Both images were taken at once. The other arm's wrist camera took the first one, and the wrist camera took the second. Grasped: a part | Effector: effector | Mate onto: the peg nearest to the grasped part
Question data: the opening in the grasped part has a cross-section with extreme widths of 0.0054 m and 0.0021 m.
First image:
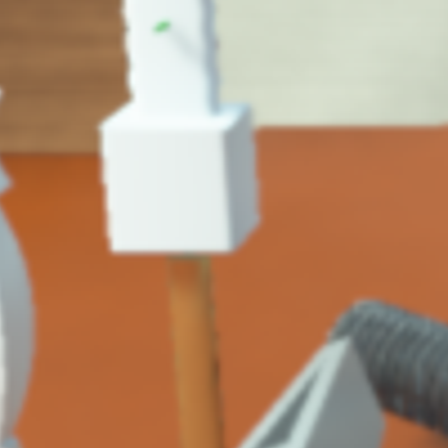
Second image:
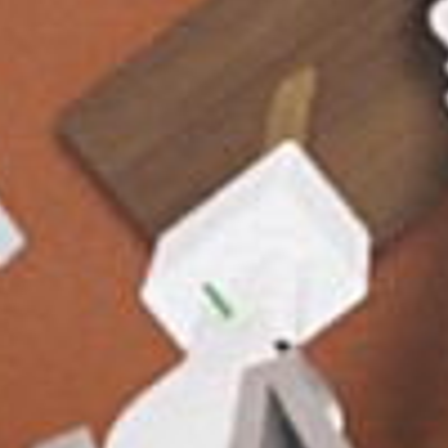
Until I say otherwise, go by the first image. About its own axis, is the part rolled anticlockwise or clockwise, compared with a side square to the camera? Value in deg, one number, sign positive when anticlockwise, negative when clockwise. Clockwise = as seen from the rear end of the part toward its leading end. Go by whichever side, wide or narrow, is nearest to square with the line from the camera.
-19.2
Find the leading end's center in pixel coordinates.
x=187, y=237
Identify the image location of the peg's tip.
x=188, y=256
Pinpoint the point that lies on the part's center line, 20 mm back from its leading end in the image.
x=174, y=66
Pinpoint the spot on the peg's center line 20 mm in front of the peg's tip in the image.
x=175, y=87
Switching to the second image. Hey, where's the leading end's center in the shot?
x=264, y=240
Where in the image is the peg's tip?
x=266, y=232
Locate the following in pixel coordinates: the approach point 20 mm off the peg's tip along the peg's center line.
x=252, y=302
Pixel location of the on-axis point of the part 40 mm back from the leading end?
x=232, y=398
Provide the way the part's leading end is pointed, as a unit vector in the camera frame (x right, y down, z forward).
[0.01, -0.18, 0.98]
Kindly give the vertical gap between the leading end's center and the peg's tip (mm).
2.3 mm
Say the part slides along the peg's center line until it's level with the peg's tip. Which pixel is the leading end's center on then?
x=266, y=233
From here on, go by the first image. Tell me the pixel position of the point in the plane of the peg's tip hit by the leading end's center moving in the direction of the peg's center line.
x=188, y=256
